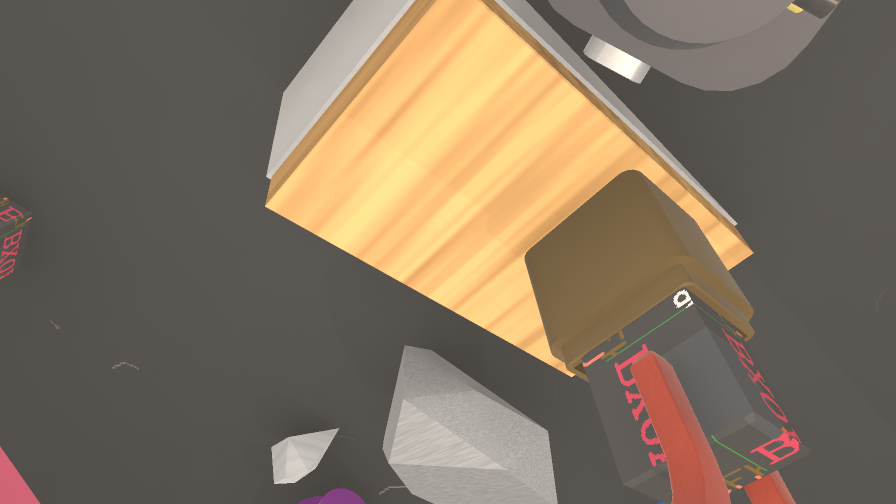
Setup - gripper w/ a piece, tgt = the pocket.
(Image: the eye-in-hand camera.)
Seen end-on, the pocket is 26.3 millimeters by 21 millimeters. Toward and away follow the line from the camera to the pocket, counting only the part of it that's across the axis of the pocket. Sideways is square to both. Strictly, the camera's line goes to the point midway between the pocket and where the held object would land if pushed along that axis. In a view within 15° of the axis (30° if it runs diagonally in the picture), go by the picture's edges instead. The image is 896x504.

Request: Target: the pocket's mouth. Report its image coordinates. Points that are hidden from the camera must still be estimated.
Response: (660, 352)
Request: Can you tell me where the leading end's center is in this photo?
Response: (657, 340)
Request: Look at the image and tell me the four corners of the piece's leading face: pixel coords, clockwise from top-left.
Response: (585, 354), (681, 288), (729, 325), (636, 384)
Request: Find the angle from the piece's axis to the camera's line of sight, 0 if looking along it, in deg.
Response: 54
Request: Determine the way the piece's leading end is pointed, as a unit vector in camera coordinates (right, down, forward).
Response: [-0.09, -0.65, 0.75]
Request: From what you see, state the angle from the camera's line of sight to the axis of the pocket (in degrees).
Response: 55
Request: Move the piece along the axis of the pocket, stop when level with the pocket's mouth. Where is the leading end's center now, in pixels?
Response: (655, 336)
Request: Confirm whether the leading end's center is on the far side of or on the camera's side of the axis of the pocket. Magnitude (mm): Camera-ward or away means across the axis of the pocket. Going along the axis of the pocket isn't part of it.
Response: 5.1 mm to the camera's side
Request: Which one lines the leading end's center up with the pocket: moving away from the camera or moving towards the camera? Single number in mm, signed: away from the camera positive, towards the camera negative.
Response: 5.1
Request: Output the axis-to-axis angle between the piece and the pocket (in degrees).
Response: 0
